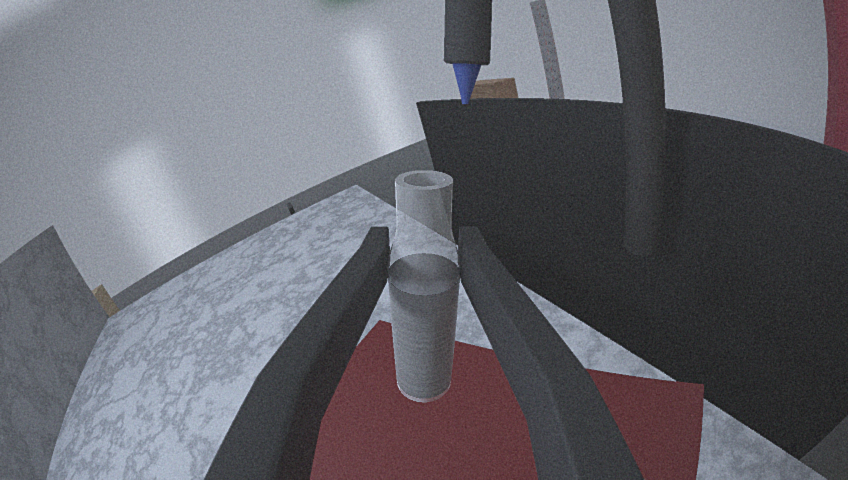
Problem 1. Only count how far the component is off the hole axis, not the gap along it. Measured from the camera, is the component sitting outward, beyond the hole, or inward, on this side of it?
Outward
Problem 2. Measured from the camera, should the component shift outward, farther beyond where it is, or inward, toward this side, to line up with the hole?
Inward
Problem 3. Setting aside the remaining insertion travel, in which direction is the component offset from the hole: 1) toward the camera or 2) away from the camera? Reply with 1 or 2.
2
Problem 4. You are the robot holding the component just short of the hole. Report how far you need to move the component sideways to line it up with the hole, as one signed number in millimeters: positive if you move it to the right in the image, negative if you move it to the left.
-15.1 mm
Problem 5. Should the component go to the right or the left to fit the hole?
It should go to the left.
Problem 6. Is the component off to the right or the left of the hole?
It's off to the right.
